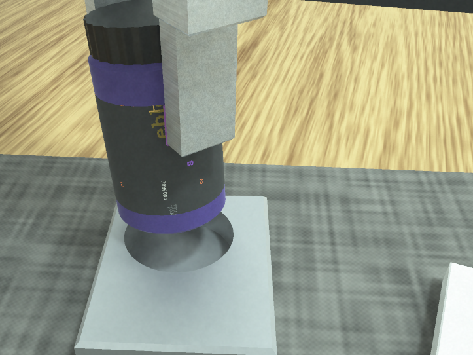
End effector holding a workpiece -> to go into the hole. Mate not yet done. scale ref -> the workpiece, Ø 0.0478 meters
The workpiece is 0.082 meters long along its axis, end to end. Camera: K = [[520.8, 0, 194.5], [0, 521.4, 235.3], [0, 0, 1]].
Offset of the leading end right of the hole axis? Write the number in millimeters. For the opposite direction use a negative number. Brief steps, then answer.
Leading end at (172, 205), hole at (178, 233)
Gap along the axis ≈ 10.1 mm
Pushed straight in, it lands at (173, 223)
Its miss has a component of 4.7 px left
Scale that way ≈ 2.21 px/mm
Offset = 4.7 / 2.21 = 2.1 mm
Answer: -2.1

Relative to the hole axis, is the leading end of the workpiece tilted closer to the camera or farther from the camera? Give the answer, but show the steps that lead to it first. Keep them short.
Leading end at (172, 205)
50 mm back along its center line: (158, 97)
If it were straight, that would be at (165, 102)
The difference has a component of 6.1 px farther from the camera
At about 1.19 px/mm, that's 6.1 / 1.19 = 5.1 mm
Its top leans asin(5.1 / 50) = 6° that way, so its leading end points closer to the camera
Answer: closer

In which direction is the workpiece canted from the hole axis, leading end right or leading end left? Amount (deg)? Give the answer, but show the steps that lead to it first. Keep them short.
Leading end at (172, 205)
50 mm back along its center line: (158, 97)
If it were straight, that would be at (165, 102)
The difference has a component of 6.8 px left
At about 2.59 px/mm, that's 6.8 / 2.59 = 2.6 mm
Its top leans asin(2.6 / 50) = 3° that way, so its leading end points right
Answer: 3° right

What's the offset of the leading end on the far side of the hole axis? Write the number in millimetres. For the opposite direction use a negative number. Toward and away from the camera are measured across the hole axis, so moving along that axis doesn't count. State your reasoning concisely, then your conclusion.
Leading end at (172, 205), hole at (178, 233)
Gap along the axis ≈ 10.1 mm
Pushed straight in, it lands at (173, 223)
Its miss has a component of 10.8 px farther from the camera
Scale that way ≈ 1.42 px/mm
Offset = 10.8 / 1.42 = 7.6 mm
Answer: 7.6

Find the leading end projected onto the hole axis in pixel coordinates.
(177, 215)

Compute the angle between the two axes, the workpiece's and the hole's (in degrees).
7
